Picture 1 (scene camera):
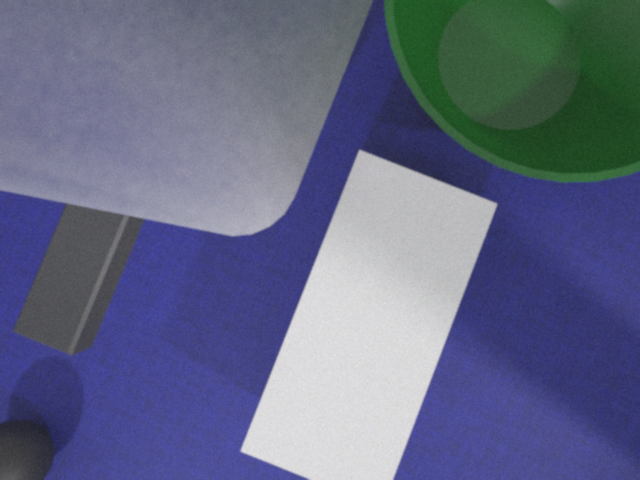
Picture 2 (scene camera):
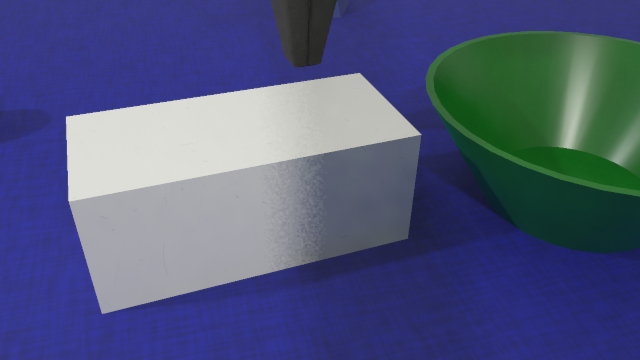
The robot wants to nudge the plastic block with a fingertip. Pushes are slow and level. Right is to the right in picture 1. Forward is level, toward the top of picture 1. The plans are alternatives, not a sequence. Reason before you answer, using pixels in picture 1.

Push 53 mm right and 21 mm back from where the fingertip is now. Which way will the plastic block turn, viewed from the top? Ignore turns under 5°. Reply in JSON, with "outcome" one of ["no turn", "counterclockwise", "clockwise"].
Center of mass: (362, 315)
Path: (269, 161) to (398, 212)
Looking along the push, its line passes 47 mm left of the center of mass.
Pushing on the left turns it clockwise.
Answer: {"outcome": "clockwise"}

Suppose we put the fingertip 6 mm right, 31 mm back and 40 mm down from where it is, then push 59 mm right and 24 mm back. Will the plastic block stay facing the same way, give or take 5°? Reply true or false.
Center of mass: (362, 315)
Path: (290, 238) to (404, 285)
Looking along the push, its line passes 20 mm left of the center of mass.
Pushing on the left turns it clockwise.
Answer: false

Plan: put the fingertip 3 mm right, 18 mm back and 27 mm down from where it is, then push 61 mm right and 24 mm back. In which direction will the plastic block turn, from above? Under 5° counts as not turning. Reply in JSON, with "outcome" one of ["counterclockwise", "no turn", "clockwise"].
Center of mass: (362, 315)
Path: (283, 211) to (410, 261)
Looking along the push, its line passes 32 mm left of the center of mass.
Pushing on the left turns it clockwise.
Answer: {"outcome": "clockwise"}

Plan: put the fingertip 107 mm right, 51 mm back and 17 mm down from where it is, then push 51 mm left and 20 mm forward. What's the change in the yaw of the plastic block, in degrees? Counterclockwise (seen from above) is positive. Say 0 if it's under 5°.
Center of mass: (362, 315)
Path: (508, 280) to (396, 237)
Looking along the push, its line passes 39 mm right of the center of mass.
Pushing on the right turns it counterclockwise.
Answer: 27

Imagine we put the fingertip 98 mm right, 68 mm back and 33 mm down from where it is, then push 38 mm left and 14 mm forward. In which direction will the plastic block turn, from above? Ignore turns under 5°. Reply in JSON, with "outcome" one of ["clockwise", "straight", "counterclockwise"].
Center of mass: (362, 315)
Path: (474, 314) to (398, 286)
Looking along the push, its line passes 18 mm right of the center of mass.
Pushing on the right turns it counterclockwise.
Answer: {"outcome": "counterclockwise"}
